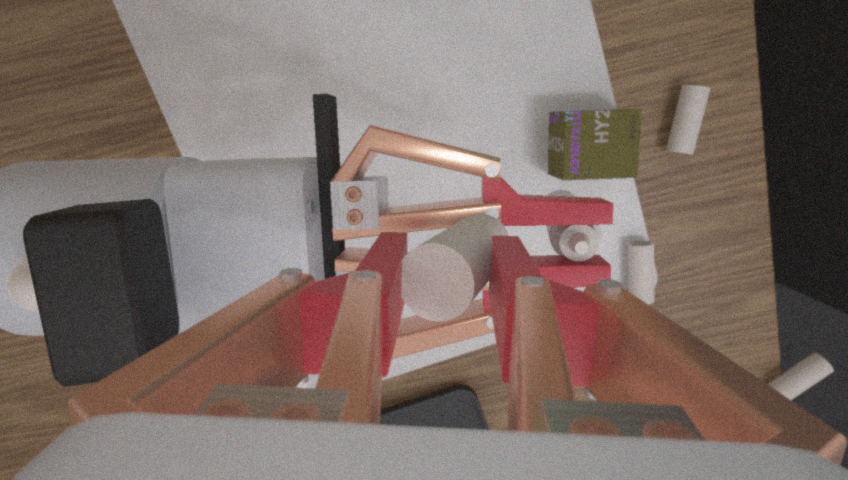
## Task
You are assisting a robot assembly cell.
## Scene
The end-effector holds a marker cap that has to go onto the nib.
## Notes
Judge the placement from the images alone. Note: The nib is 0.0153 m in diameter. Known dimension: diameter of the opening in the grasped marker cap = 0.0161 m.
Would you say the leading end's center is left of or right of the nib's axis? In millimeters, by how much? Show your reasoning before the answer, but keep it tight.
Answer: Leading end at x=480, y=242, nib at x=581, y=247
Gap along the axis ≈ 11.1 mm
Pushed straight on, it lands at x=483, y=236
Its miss has a component of 99.0 px left
Scale that way ≈ 2.92 px/mm
Offset = 99.0 / 2.92 = 33.9 mm
Answer: Left, 33.9 mm
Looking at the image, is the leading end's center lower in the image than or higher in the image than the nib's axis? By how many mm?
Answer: Higher, 2.8 mm
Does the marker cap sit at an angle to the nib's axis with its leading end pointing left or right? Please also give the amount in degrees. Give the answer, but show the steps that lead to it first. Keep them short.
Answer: Leading end at x=480, y=242
50 mm back along its center line: x=435, y=282
If it were straight, that would be at x=465, y=282
The difference has a component of 30.1 px left
At about 4.08 px/mm, that's 30.1 / 4.08 = 7.4 mm
Its rear end leans asin(7.4 / 50) = 9° that way, so its leading end points right
Answer: Right, 9°
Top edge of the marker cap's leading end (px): x=481, y=213
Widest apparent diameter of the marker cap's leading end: 59 px
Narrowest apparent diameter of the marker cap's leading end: 56 px
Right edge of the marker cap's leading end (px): x=510, y=244
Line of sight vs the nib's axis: 13°
